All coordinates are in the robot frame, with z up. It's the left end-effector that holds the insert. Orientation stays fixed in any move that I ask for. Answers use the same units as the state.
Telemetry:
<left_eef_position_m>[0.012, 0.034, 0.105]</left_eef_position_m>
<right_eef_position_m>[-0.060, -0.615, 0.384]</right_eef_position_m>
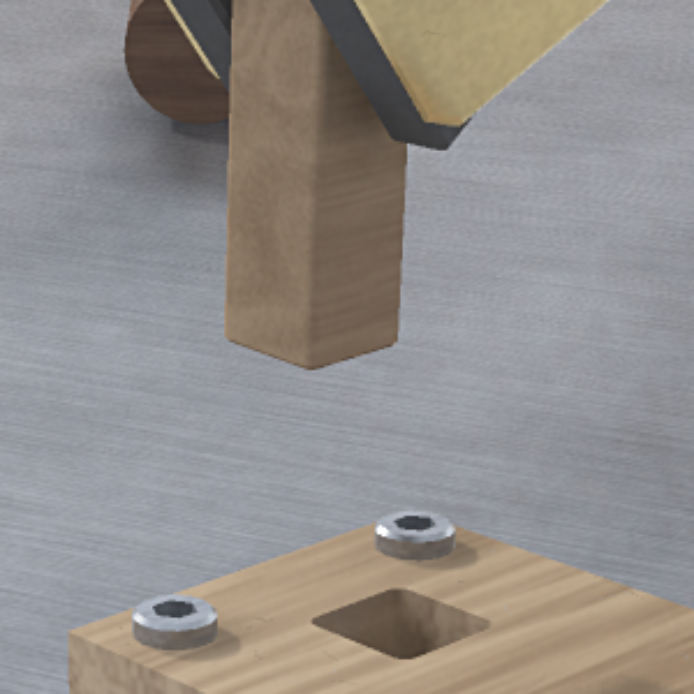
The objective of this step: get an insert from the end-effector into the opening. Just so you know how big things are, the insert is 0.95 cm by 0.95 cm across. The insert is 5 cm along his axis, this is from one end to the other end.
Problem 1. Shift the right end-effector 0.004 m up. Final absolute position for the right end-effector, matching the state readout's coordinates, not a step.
[-0.060, -0.615, 0.388]
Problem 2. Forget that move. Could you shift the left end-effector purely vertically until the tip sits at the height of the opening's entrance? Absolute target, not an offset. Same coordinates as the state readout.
[0.012, 0.034, 0.086]
